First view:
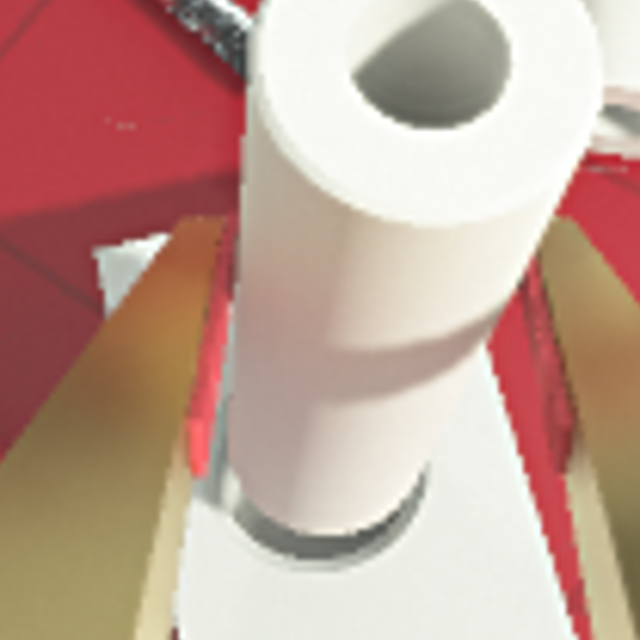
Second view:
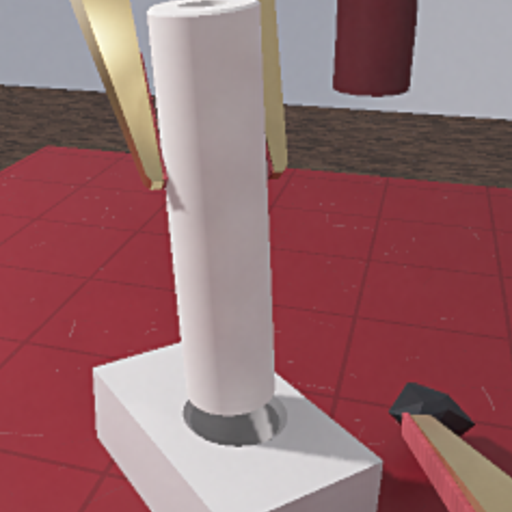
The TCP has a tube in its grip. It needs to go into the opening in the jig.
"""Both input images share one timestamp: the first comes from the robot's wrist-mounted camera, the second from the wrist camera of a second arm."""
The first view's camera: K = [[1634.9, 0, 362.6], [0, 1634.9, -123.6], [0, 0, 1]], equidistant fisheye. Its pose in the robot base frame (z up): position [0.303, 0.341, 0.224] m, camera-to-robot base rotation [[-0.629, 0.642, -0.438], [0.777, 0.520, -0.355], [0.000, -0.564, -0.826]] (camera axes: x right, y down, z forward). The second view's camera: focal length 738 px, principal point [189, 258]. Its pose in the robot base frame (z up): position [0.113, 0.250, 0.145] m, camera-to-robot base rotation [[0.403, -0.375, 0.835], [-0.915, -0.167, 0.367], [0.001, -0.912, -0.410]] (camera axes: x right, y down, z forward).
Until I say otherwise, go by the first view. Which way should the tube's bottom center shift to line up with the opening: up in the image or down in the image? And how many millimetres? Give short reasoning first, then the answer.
Bottom at [325, 440], opening at [314, 462]
Gap along the axis ≈ 8.9 mm
Pushed straight in, it lands at [327, 458]
Its miss has a component of 4.8 px up in the image
Scale that way ≈ 7.74 px/mm
Offset = 4.8 / 7.74 = 0.6 mm
Answer: 0.6 mm down
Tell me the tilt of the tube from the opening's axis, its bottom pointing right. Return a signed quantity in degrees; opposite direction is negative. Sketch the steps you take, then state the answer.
Bottom at [325, 440]
50 mm back along its center line: [364, 299]
If it were straight, that would be at [314, 302]
The difference has a component of 49.9 px right
At about 11.1 px/mm, that's 49.9 / 11.1 = 4.5 mm
Its top leans asin(4.5 / 50) = 5° that way, so its bottom points left
Answer: -5
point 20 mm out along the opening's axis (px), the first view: [309, 421]
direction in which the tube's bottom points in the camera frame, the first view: [-0.09, 0.57, 0.82]
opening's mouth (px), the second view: [234, 413]
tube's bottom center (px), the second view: [230, 387]
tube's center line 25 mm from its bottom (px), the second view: [224, 305]
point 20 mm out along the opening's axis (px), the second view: [237, 349]
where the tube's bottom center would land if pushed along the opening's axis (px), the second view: [230, 415]
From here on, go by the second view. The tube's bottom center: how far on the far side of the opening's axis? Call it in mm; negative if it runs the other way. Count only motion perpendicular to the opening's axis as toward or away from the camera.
-1.1
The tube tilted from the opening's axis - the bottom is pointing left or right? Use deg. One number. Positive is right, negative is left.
+5
